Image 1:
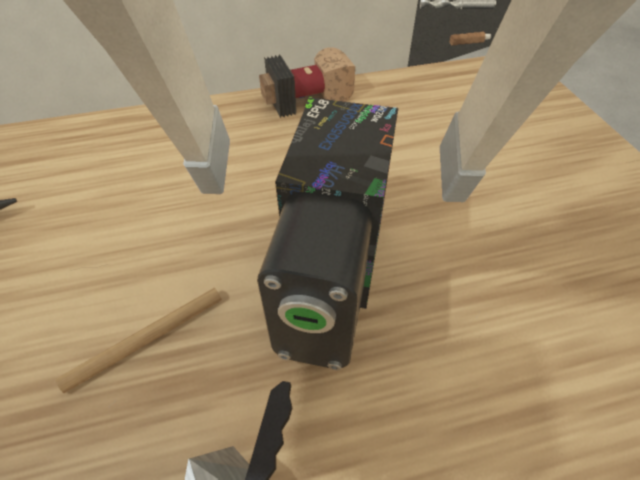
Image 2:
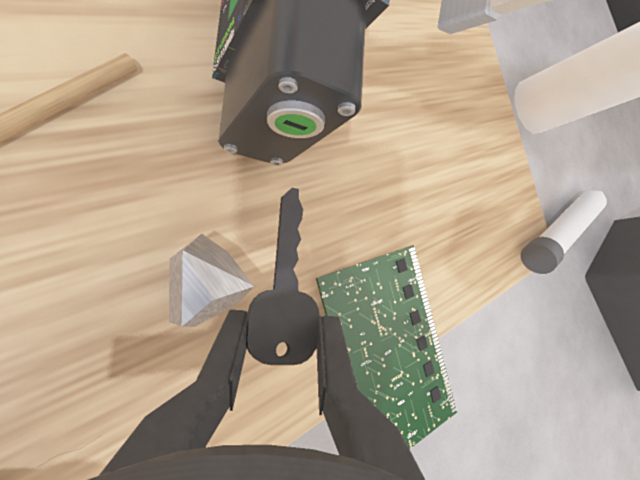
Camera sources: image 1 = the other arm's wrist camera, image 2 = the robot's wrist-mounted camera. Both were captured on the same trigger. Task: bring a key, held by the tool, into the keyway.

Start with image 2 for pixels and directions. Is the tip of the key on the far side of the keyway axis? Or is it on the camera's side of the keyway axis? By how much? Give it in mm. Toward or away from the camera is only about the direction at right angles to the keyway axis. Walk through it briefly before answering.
Image 2: leading end at [294, 189], keyway at [295, 125]
Image 1: leading end at [287, 383], keyway at [305, 319]
Let g be the gap along the axis, d the offset away from image 2's camera, and s the offset to the right in image 2
s ≈ 1.2 mm
In image 2 it looks 17.8 mm out along the axis: 0.88 g + 0.47 d = 17.8
In image 1 it looks -0.4 mm across the axis (right is positive): 0.57 d + 0.82 s = -0.4
Solving: g = 21.5 mm, d = -2.4 mm
=> 2.4 mm to the camera's side
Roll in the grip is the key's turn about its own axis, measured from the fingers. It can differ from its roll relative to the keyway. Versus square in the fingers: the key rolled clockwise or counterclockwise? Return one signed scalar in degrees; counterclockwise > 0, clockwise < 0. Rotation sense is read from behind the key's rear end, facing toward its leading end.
-19
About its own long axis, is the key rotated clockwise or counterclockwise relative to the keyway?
counterclockwise
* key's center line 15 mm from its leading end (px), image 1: [271, 440]
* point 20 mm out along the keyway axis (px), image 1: [289, 381]
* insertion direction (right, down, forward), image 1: [0.21, -0.76, 0.62]
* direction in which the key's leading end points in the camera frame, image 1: [0.21, -0.76, 0.62]
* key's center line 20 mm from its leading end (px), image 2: [289, 255]
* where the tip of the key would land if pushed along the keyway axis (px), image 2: [299, 121]
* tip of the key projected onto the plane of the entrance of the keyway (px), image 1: [305, 314]
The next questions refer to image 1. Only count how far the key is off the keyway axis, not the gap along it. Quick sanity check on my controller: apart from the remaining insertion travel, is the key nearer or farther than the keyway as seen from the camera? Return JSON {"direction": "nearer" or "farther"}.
{"direction": "nearer"}
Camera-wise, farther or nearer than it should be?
Nearer
